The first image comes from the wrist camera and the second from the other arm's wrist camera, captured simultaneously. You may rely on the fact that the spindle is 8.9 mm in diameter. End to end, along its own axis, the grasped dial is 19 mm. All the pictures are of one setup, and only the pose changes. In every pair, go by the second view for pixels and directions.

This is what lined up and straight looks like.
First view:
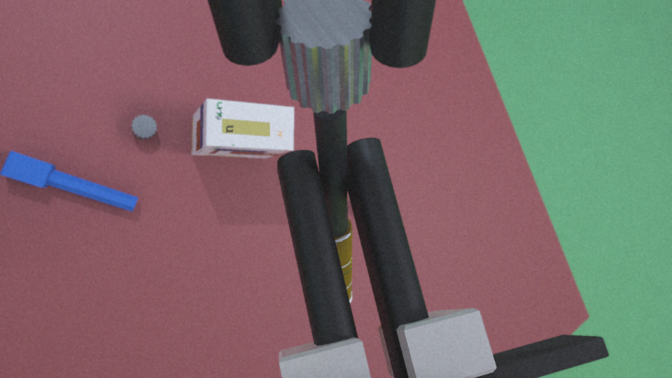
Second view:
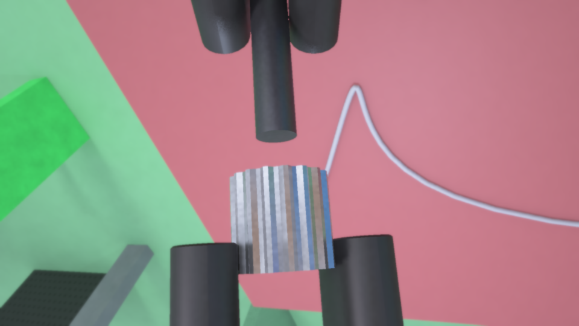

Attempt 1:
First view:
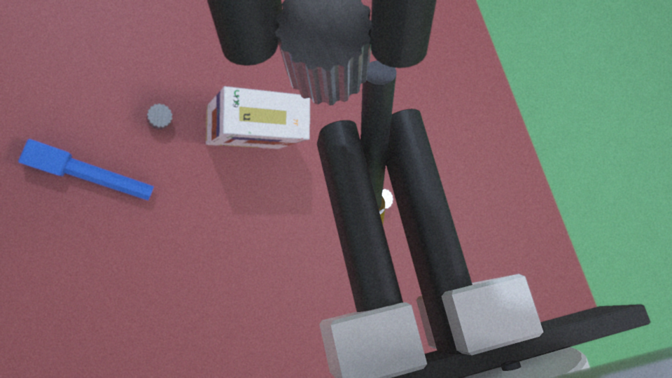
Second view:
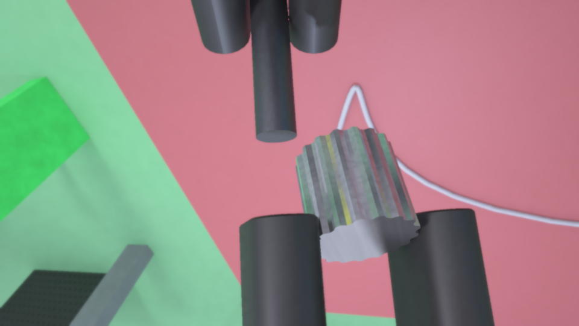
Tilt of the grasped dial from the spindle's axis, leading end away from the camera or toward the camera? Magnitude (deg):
Away, 20°
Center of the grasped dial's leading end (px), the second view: [342, 157]
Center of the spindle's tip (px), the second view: [276, 136]

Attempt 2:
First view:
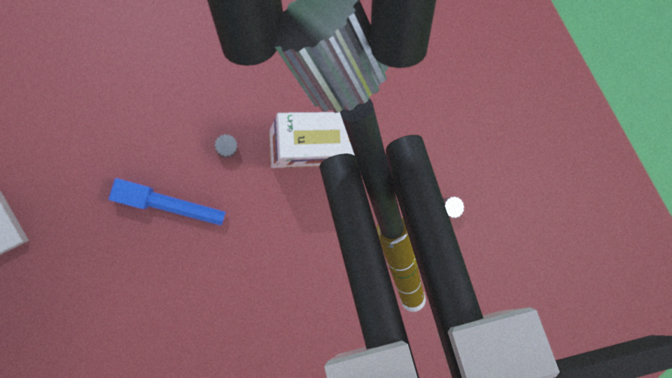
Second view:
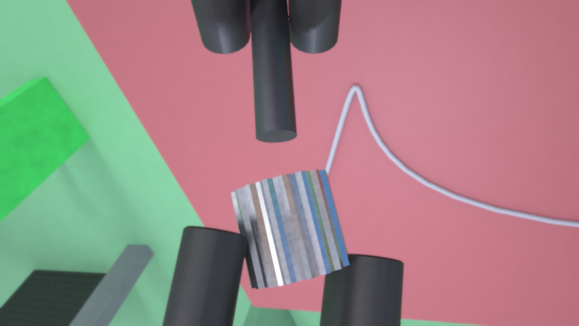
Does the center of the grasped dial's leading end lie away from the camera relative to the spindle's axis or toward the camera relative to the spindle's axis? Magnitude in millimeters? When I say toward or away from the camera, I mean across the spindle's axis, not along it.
Toward, 0.1 mm
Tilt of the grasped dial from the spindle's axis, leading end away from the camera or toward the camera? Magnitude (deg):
Toward, 4°
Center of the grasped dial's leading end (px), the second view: [279, 183]
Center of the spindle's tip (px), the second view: [276, 136]

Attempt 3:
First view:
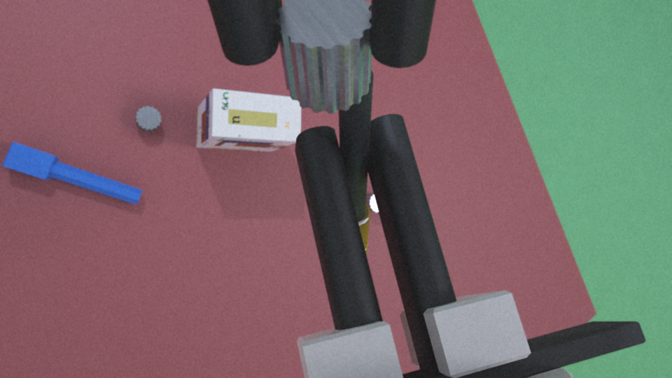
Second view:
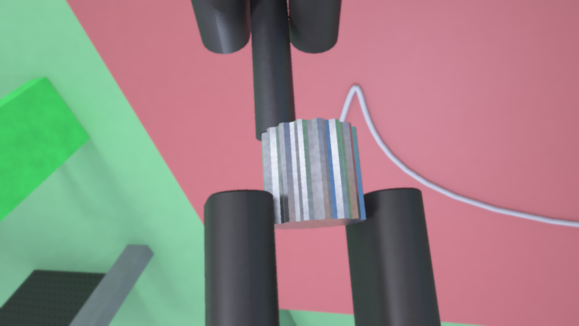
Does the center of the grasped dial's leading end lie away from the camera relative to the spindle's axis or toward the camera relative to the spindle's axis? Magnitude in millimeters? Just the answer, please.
Toward, 0.2 mm
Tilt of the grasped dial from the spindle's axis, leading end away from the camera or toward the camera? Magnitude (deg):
0°
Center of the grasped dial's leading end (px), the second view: [308, 134]
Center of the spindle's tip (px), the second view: [276, 136]
